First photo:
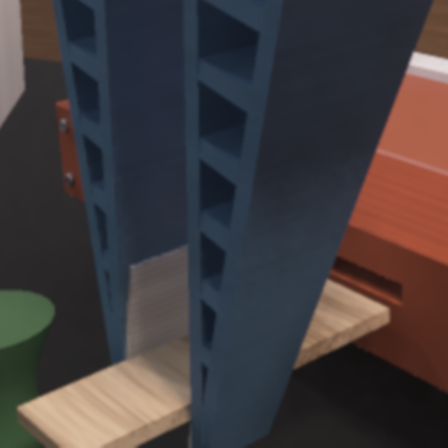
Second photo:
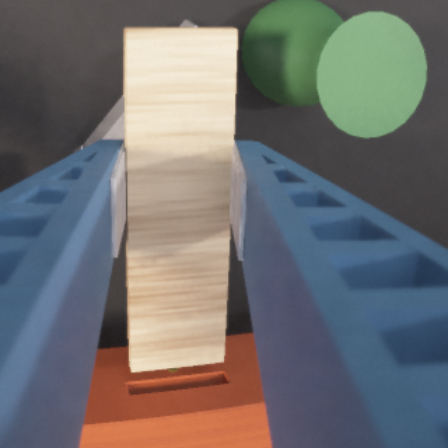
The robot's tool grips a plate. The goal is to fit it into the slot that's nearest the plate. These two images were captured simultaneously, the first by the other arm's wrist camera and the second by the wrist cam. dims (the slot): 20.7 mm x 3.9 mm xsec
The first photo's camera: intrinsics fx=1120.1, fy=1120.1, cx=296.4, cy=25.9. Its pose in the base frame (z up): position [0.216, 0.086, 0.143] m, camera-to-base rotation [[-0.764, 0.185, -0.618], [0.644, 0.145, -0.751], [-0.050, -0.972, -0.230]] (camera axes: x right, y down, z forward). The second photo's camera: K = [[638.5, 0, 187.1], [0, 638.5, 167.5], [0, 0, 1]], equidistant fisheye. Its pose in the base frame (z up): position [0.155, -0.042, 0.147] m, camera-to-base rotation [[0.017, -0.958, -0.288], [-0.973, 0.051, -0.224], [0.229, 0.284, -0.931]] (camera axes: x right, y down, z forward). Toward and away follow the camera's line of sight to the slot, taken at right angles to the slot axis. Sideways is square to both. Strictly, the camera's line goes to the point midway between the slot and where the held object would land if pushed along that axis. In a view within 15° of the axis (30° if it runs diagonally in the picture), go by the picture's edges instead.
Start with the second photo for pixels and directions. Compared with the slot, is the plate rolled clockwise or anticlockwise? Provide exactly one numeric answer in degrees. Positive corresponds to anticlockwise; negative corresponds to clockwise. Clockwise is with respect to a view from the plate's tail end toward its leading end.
0
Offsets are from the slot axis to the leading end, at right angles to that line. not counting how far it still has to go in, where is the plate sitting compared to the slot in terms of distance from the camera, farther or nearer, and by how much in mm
farther, 4 mm
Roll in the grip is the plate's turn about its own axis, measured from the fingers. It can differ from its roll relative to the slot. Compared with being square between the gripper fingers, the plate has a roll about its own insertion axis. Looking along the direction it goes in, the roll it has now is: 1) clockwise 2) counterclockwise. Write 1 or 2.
2
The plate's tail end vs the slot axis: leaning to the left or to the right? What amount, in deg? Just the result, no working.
0°
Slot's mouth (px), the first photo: (364, 278)
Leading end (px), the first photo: (354, 298)
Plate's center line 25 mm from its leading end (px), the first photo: (256, 343)
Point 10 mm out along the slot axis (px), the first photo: (326, 294)
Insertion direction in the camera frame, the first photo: [0.76, -0.19, 0.62]
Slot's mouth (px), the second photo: (178, 383)
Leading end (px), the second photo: (176, 364)
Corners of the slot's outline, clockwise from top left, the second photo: (126, 383), (223, 371), (228, 382), (129, 394)
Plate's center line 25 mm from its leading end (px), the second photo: (178, 257)
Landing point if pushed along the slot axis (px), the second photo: (176, 372)
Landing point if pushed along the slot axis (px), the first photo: (362, 294)
